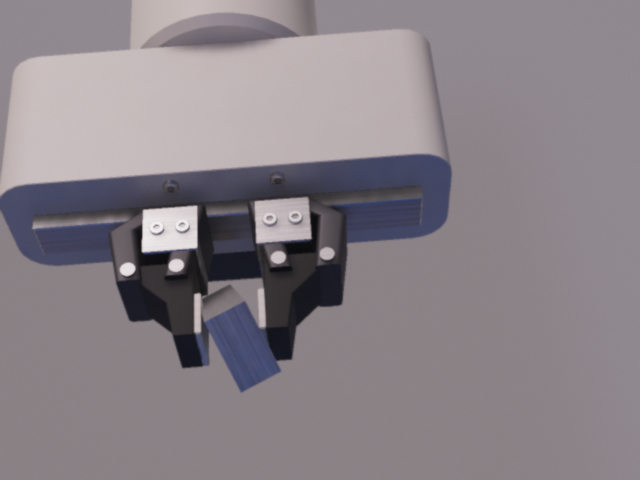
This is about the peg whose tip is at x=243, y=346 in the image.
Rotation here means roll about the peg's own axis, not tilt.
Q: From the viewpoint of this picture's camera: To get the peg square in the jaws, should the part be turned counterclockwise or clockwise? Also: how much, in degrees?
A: Clockwise, 23 deg

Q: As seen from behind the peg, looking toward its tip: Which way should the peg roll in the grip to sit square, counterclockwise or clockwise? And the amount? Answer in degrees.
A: Counterclockwise, 23 deg
